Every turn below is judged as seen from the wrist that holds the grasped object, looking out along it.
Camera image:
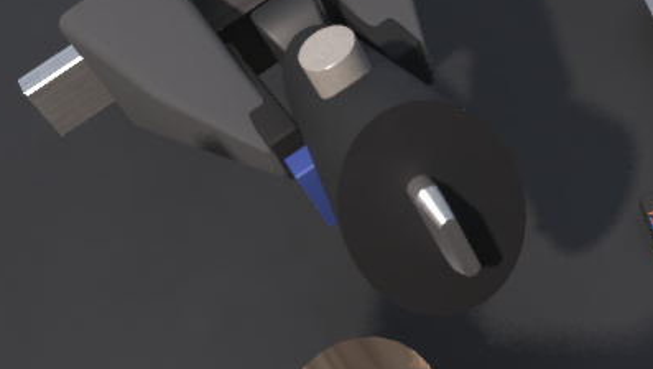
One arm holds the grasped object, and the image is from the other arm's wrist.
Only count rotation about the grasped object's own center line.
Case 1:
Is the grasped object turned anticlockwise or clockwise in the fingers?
clockwise
